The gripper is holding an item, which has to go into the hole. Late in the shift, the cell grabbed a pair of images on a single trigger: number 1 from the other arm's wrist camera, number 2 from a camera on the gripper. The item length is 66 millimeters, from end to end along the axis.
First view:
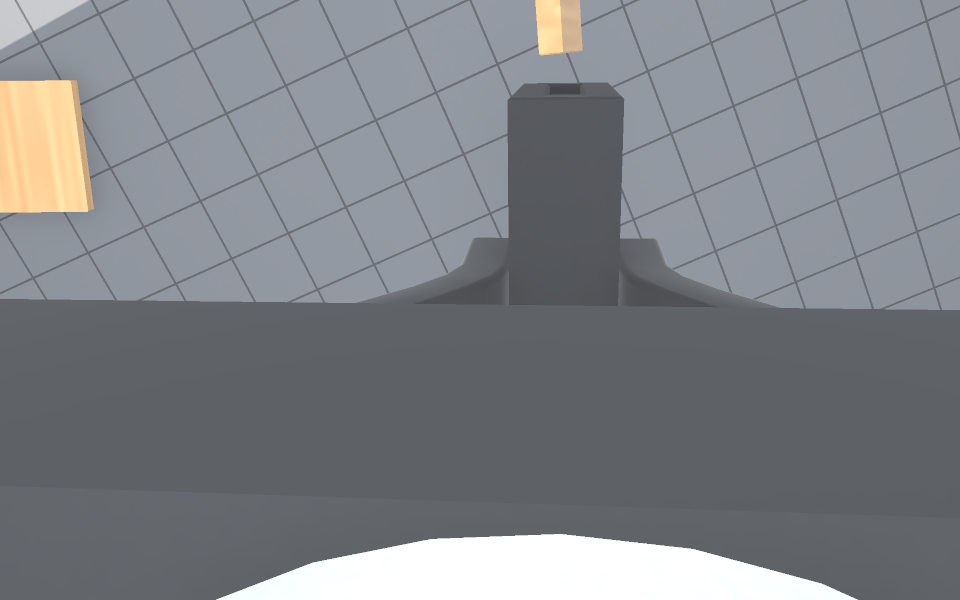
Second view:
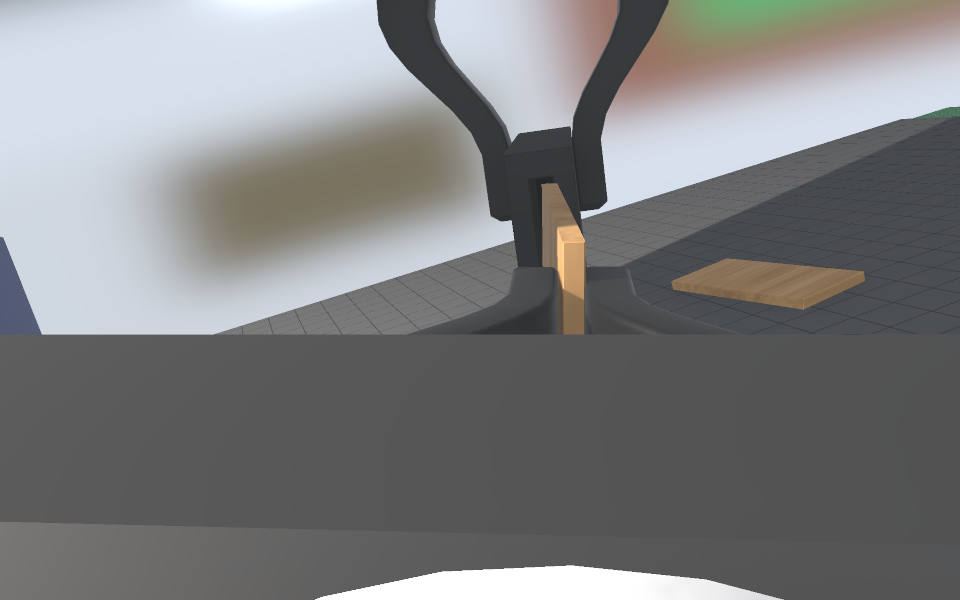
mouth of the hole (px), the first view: [564, 88]
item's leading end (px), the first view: [563, 53]
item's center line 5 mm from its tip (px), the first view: [560, 20]
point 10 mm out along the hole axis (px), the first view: [565, 23]
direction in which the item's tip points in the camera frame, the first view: [0.09, 0.96, 0.27]
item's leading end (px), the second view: [550, 246]
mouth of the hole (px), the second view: [549, 243]
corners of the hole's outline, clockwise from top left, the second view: [529, 180], [552, 177], [568, 304], [546, 307]
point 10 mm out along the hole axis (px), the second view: [548, 252]
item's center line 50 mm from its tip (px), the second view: [566, 305]
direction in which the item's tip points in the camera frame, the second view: [0.02, -0.26, 0.96]
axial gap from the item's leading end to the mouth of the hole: 0.5 cm
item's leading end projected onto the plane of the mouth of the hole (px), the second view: [550, 241]
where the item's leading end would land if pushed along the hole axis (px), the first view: [562, 88]

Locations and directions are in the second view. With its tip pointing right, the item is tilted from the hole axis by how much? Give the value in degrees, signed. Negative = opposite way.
-4

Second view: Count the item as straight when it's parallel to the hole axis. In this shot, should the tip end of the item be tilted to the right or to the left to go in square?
It should be tilted to the right.

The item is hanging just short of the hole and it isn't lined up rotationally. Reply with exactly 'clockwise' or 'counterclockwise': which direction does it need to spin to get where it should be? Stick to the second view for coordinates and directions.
counterclockwise

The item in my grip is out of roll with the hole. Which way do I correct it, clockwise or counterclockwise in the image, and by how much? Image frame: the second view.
Counterclockwise, by 7°.

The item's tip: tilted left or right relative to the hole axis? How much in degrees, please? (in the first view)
right, 4°

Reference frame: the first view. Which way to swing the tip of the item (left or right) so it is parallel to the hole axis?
left
